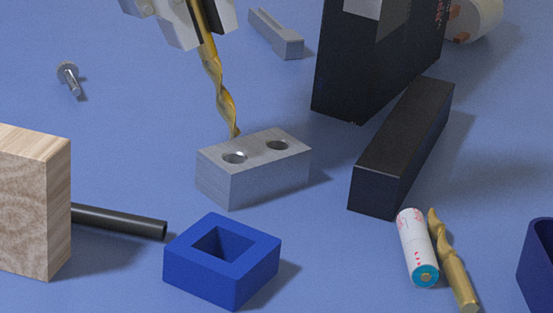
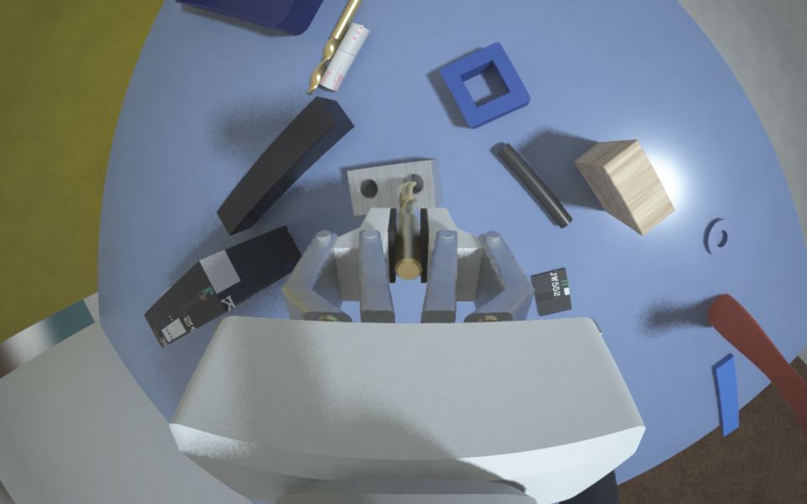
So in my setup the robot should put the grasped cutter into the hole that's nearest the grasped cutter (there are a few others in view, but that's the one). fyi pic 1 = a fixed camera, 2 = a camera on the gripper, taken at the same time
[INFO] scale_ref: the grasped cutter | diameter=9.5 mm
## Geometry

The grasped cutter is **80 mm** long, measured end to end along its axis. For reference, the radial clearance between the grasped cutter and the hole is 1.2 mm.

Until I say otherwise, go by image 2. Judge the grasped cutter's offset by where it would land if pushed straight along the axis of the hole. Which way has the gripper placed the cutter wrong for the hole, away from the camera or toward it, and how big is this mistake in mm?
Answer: Toward the camera, 1.1 mm.
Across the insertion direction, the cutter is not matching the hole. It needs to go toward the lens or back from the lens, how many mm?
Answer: Back from the lens, 1.1 mm.
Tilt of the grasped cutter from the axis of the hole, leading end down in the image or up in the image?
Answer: Up
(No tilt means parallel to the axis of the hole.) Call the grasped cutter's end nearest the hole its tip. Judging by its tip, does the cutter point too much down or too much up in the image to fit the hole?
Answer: up
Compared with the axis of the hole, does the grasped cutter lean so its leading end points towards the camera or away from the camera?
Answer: Away
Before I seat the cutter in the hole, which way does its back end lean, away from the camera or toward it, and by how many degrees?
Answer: Toward the camera, by 10.1 degrees.
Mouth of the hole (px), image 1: [234, 157]
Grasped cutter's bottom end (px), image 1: [235, 135]
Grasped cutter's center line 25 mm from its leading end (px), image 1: [220, 92]
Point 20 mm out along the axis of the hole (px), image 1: [237, 123]
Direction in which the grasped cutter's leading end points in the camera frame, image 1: [0.27, 0.87, 0.41]
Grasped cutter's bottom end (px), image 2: [408, 186]
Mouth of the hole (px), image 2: [413, 184]
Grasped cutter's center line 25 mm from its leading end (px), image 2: [408, 204]
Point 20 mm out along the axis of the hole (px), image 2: [403, 187]
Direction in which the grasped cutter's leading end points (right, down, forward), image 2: [0.01, -0.54, 0.84]
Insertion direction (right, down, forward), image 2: [0.30, -0.30, 0.91]
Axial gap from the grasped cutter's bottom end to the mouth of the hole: 13.5 mm
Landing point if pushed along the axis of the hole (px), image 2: [414, 183]
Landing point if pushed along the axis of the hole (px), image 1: [233, 158]
